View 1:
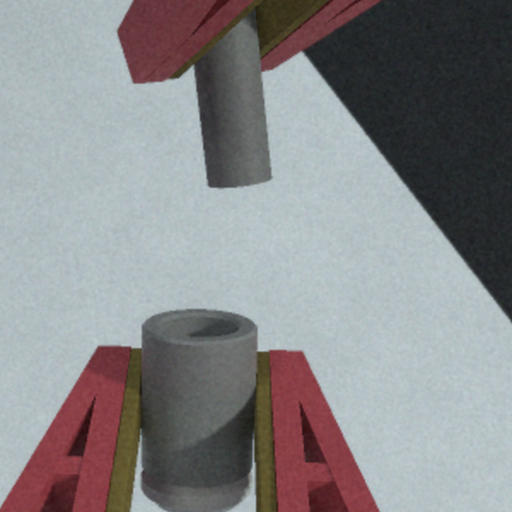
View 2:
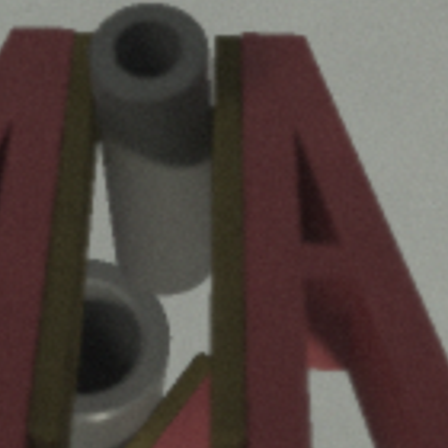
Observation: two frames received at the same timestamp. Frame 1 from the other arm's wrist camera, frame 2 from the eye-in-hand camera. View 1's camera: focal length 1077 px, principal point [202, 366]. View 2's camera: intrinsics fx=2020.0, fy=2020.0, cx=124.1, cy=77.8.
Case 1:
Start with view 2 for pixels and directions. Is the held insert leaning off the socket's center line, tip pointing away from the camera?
No
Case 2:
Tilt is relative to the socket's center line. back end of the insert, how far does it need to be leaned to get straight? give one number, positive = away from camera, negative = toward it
-5°
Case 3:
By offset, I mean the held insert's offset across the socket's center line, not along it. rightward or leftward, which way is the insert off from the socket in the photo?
rightward
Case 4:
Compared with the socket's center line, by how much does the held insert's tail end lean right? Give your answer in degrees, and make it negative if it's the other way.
-6
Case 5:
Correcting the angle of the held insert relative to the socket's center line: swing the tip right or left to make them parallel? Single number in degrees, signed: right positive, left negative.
-6
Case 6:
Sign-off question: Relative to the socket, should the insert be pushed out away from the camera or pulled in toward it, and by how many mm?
In toward the camera, 0.9 mm
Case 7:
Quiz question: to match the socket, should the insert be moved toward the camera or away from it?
Toward it
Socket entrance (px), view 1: [199, 324]
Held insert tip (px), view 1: [239, 181]
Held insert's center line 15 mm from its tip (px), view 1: [226, 56]
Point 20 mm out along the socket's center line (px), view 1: [202, 164]
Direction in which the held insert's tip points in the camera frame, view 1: [0.12, 0.94, 0.31]
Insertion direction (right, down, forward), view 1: [-0.02, 0.94, 0.33]
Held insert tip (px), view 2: [166, 249]
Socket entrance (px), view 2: [83, 336]
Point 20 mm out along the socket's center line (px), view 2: [89, 237]
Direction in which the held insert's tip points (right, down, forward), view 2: [0.06, 0.56, 0.82]
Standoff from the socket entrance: 17.3 mm
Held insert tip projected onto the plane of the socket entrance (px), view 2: [155, 334]
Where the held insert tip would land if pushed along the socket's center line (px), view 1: [235, 316]
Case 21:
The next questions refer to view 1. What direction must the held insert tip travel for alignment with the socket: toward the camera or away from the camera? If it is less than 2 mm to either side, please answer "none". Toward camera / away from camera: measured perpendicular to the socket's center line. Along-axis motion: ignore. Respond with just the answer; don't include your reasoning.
Toward
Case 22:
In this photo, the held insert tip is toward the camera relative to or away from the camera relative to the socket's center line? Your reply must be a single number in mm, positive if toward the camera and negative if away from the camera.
-3.9
